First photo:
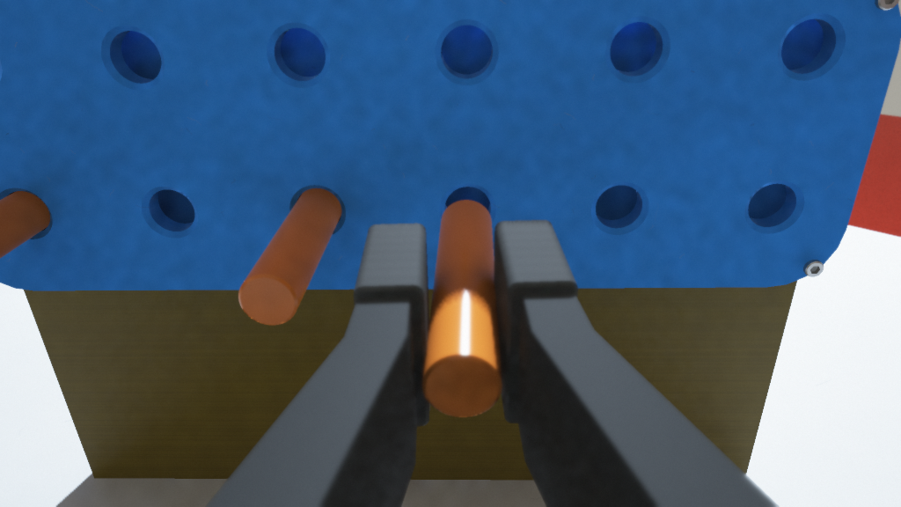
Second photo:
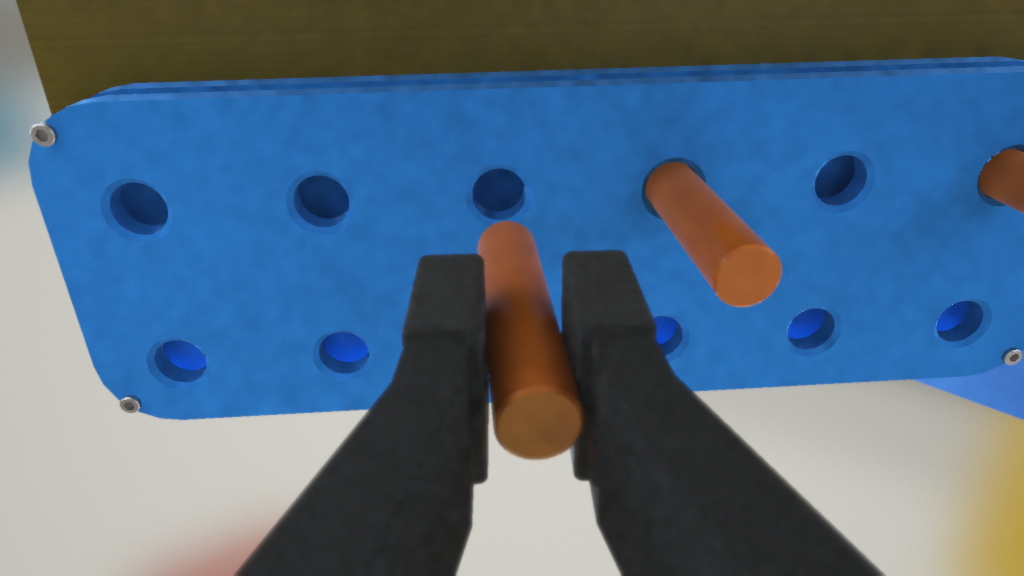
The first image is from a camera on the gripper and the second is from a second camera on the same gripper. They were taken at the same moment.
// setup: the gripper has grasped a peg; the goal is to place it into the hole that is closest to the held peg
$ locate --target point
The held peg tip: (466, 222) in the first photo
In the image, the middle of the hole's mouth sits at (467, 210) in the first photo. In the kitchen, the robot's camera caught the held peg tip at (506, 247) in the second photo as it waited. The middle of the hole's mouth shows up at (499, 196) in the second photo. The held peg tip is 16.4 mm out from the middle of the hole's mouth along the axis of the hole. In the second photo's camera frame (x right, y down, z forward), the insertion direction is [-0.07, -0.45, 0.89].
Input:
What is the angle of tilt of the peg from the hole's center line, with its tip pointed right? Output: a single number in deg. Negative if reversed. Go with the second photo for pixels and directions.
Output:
-1

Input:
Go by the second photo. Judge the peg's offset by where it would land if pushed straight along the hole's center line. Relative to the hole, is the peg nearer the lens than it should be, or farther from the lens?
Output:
Farther

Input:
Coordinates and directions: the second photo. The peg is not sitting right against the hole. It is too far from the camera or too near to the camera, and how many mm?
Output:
Too far from the camera, by 4 mm.

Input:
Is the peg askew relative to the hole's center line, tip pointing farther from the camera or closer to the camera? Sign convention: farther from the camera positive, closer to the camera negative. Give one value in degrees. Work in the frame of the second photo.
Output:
+1
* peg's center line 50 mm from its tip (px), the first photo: (462, 372)
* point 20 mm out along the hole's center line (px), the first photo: (468, 247)
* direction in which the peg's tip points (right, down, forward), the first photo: [0.03, -0.46, 0.89]
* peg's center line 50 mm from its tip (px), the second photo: (536, 409)
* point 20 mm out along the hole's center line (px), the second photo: (505, 234)
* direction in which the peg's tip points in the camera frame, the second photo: [-0.08, -0.44, 0.90]
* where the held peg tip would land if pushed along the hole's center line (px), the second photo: (501, 215)
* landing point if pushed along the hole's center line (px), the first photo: (466, 194)

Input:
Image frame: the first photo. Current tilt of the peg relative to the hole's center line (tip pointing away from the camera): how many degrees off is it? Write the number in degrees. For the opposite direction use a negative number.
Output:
-1
